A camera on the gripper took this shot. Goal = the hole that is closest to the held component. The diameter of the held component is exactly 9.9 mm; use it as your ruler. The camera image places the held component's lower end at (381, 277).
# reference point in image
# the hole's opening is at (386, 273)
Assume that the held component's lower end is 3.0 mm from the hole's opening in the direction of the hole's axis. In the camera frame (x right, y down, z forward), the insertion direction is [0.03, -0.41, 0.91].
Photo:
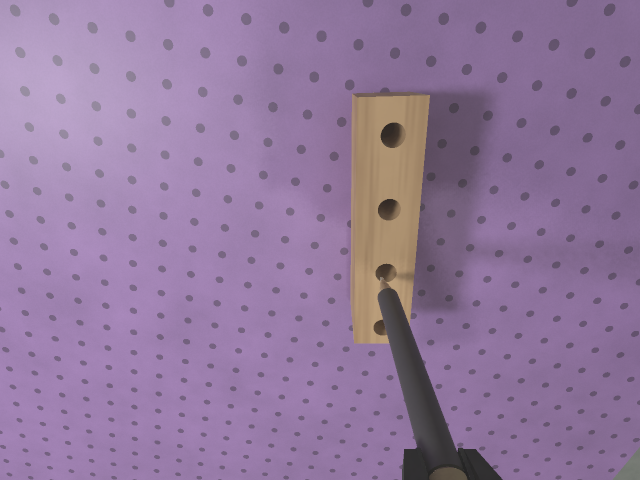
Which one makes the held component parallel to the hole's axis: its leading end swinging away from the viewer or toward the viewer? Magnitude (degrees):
2° toward
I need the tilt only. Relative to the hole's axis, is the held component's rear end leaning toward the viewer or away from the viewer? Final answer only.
Toward
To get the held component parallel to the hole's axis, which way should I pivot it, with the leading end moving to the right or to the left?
Right
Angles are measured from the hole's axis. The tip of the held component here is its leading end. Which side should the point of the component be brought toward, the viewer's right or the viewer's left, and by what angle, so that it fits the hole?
The viewer's right, 2°
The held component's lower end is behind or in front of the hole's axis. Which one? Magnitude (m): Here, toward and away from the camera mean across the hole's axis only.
0.000 m
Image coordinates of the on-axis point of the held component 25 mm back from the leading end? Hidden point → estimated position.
(389, 302)
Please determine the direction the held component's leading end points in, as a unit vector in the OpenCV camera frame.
[0.01, -0.37, 0.93]
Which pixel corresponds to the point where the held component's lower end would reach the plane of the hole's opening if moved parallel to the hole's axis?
(380, 274)
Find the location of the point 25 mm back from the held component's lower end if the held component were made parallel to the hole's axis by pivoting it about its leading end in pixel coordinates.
(388, 304)
